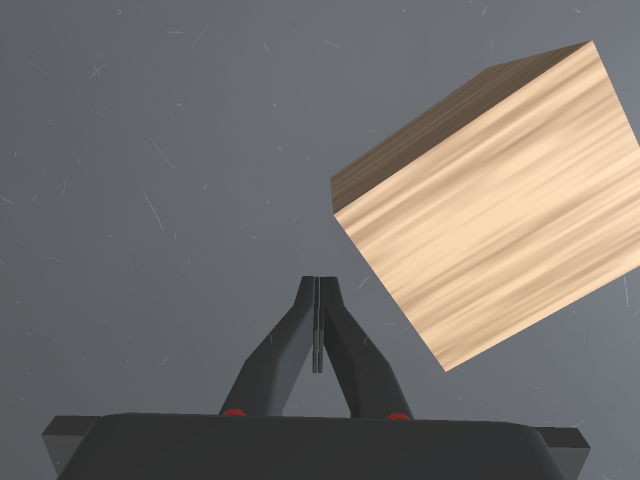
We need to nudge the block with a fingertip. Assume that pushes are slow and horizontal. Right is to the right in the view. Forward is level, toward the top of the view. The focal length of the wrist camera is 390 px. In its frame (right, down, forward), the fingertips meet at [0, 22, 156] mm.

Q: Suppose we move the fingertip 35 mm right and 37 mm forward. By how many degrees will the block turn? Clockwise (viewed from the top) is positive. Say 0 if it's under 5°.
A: 9
